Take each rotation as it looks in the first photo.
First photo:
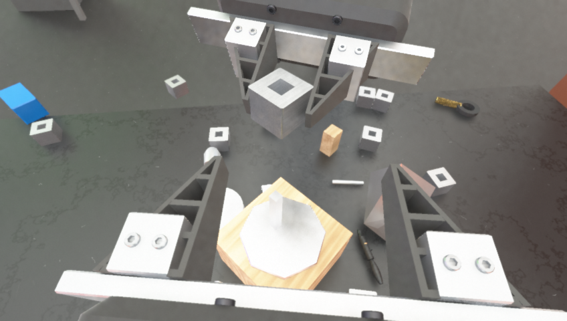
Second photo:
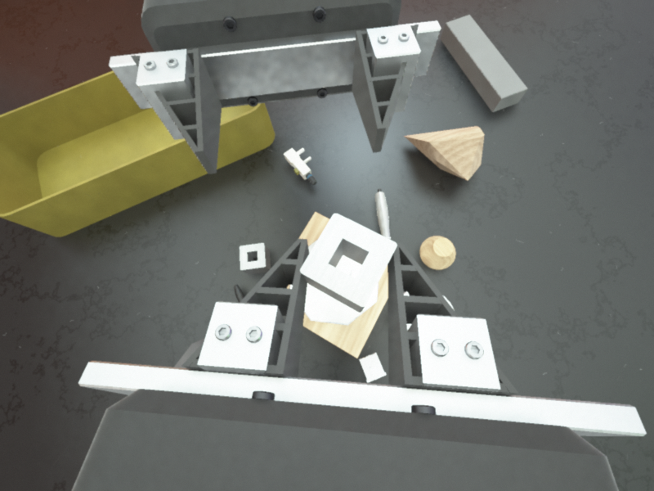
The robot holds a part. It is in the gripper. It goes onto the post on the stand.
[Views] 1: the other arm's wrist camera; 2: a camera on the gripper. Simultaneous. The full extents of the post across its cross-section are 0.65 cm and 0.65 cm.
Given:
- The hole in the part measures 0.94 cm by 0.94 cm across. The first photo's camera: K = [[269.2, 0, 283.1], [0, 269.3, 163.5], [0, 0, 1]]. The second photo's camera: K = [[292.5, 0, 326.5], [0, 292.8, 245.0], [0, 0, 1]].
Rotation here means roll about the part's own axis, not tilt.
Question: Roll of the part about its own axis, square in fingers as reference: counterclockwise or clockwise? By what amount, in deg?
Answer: Clockwise, 26°
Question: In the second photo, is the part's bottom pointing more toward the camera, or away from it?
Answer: Away
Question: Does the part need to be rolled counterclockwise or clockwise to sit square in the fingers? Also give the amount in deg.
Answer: Counterclockwise, 26°
